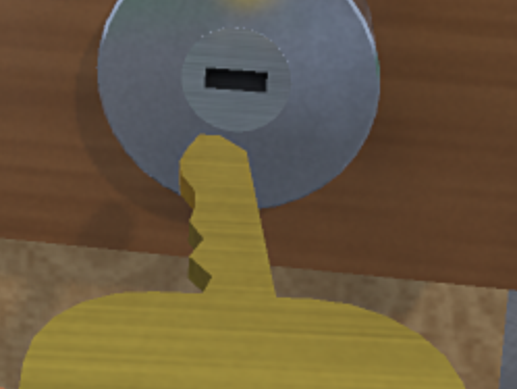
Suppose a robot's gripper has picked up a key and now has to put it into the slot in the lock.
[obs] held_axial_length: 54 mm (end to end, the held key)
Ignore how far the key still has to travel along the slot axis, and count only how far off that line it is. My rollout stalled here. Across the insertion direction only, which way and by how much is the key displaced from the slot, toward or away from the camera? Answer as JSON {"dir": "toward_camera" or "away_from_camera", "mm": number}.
{"dir": "toward_camera", "mm": 1.8}

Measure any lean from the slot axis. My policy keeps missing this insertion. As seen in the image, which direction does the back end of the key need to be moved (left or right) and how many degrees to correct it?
Left, 8.5 degrees

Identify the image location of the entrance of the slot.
[235, 79]

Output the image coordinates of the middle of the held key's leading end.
[208, 144]

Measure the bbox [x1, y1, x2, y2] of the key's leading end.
[198, 134, 219, 153]

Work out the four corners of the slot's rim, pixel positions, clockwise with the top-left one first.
[205, 67], [267, 72], [266, 92], [204, 87]

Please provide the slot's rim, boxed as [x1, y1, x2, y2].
[204, 67, 267, 92]

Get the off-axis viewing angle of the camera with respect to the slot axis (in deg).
22.2

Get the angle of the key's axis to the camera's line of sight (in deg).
26.2

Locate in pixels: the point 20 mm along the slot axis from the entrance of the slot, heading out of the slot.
[222, 159]

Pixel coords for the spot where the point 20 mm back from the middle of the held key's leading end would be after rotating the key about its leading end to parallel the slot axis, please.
[186, 257]

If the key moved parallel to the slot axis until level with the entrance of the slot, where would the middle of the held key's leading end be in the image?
[225, 62]
